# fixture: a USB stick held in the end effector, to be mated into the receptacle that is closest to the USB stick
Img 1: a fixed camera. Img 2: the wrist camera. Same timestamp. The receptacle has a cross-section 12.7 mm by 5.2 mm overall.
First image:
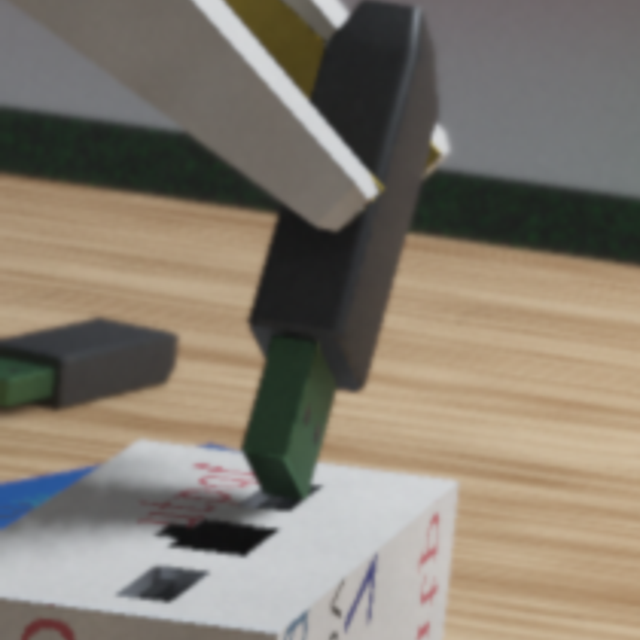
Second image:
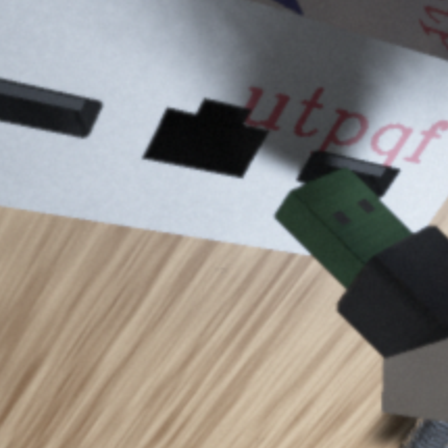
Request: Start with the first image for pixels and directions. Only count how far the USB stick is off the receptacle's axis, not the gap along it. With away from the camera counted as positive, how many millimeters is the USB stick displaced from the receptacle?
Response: -6.4 mm
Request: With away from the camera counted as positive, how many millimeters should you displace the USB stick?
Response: 6.4 mm
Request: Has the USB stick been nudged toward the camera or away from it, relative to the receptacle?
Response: Toward it
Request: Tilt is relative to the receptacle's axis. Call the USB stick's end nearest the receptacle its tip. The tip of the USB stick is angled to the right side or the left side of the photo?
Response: It is angled to the left side.
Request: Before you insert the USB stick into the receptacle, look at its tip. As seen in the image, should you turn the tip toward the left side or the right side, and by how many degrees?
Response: The right side, 9 degrees
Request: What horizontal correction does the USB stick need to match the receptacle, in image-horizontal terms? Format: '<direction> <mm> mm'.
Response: right 0.9 mm
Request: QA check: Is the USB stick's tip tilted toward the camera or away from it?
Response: The tip is tilted 31° toward the camera.
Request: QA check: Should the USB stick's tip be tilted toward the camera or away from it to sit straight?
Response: The tip should be tilted 31° away from the camera.
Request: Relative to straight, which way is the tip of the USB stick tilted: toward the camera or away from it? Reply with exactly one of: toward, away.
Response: toward
